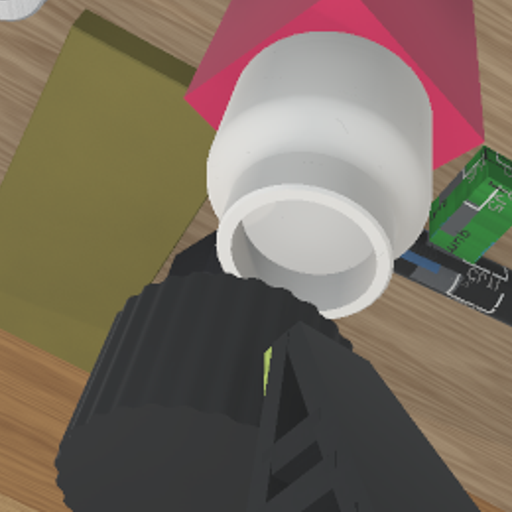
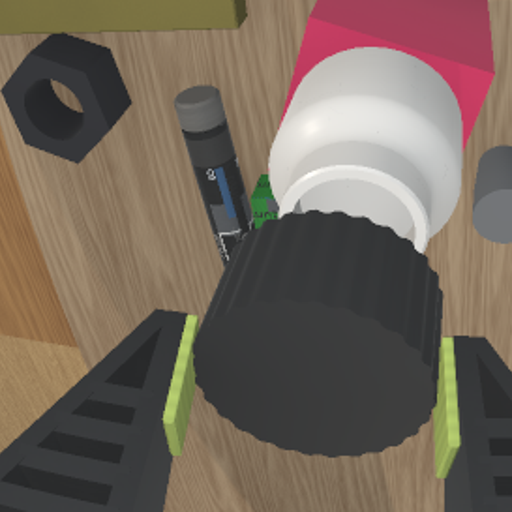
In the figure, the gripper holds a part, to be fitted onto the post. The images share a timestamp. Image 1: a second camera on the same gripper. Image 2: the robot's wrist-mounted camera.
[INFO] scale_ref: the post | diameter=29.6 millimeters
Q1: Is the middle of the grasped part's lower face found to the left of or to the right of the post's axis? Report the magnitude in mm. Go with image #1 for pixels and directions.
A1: left, 6 mm
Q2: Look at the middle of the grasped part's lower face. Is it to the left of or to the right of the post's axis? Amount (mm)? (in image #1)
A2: left, 6 mm
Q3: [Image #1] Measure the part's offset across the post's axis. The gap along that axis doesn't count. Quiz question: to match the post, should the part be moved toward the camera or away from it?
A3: Away from it
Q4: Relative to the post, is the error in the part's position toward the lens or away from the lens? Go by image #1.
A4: Toward the lens
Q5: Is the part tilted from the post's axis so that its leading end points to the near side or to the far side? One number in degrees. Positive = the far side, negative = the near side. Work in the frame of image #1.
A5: 0
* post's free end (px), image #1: (302, 257)
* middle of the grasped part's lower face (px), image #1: (234, 368)
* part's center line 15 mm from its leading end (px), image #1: (207, 470)
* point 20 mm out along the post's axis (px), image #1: (283, 356)
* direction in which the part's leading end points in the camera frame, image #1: [0.19, -0.48, 0.86]
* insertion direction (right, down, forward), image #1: [0.19, -0.48, 0.86]
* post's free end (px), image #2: (352, 230)
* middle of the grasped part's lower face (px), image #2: (332, 296)
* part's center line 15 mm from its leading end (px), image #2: (316, 365)
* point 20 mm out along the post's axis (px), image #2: (337, 300)
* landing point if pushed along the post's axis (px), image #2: (354, 201)
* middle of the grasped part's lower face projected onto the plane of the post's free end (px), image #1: (268, 234)
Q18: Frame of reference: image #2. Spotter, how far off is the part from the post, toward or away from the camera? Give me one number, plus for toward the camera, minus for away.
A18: +7 mm
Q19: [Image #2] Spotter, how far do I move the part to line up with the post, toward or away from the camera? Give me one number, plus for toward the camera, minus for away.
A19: -7 mm
